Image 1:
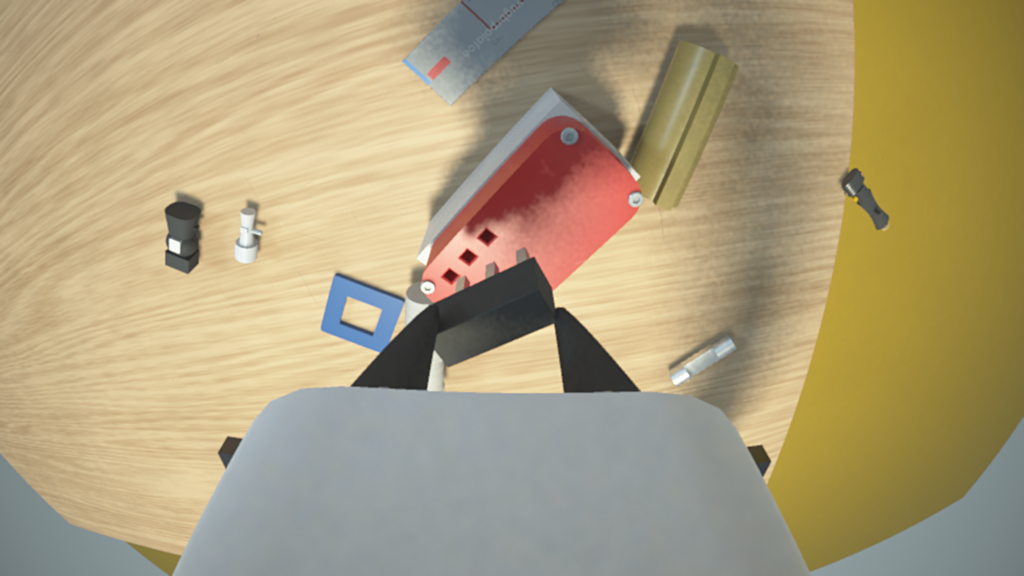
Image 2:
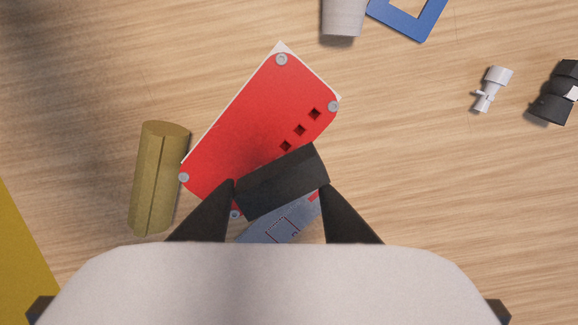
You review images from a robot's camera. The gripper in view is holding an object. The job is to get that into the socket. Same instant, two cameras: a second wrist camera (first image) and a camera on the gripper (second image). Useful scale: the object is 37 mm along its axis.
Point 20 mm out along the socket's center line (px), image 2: [302, 140]
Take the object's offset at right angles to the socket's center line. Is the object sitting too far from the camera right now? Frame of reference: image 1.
No
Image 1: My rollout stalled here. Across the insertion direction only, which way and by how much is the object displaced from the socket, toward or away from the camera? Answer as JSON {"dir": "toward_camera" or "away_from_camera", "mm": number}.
{"dir": "toward_camera", "mm": 9.6}
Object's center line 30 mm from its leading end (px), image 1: [490, 316]
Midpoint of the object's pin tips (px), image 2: [280, 158]
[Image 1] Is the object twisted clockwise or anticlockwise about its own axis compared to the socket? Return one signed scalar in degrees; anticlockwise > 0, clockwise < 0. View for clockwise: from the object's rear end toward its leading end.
-21
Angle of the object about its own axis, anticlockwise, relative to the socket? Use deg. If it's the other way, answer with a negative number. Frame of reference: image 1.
-21
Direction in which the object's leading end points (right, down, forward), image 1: [-0.02, -0.54, 0.84]
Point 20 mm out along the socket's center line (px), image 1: [464, 283]
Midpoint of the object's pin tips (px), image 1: [492, 266]
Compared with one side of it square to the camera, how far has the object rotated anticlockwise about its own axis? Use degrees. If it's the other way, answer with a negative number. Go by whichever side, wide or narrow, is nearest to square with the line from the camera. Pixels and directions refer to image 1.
31
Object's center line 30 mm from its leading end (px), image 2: [281, 182]
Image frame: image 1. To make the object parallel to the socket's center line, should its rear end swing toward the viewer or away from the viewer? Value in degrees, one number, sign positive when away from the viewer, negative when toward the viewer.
0
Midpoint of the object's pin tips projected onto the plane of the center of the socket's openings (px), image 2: [280, 145]
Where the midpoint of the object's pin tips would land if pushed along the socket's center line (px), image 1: [493, 238]
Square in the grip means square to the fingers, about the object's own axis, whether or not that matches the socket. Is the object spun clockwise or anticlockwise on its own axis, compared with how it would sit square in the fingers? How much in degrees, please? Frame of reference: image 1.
Anticlockwise, 30°
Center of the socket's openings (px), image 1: [468, 257]
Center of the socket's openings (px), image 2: [299, 130]
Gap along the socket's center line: 22.7 mm
